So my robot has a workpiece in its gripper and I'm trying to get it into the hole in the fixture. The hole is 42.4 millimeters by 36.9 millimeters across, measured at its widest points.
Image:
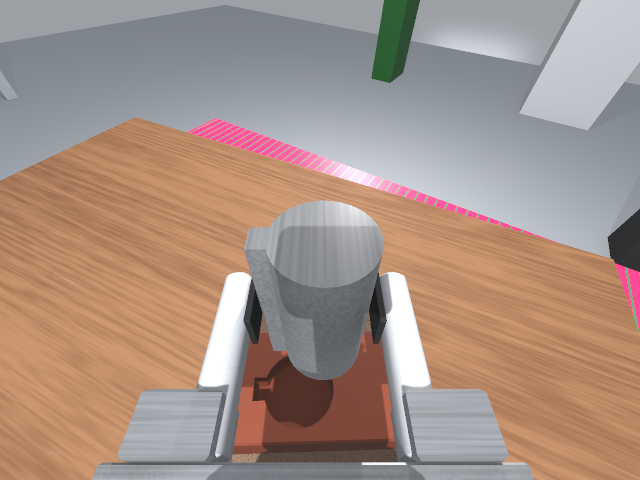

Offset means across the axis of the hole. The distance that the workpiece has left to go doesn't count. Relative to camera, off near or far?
Far
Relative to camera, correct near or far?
Near
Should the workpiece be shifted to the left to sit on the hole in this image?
Yes
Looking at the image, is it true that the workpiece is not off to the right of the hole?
No
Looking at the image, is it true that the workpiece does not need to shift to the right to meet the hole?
Yes
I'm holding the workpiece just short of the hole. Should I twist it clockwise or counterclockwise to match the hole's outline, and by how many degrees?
Counterclockwise, 1.9 degrees.
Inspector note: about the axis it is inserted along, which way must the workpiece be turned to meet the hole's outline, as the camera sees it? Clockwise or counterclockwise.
counterclockwise
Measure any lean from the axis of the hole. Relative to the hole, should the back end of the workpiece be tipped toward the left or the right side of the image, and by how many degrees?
Toward the right side, 2.8 degrees
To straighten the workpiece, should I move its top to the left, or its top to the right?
Top to the right
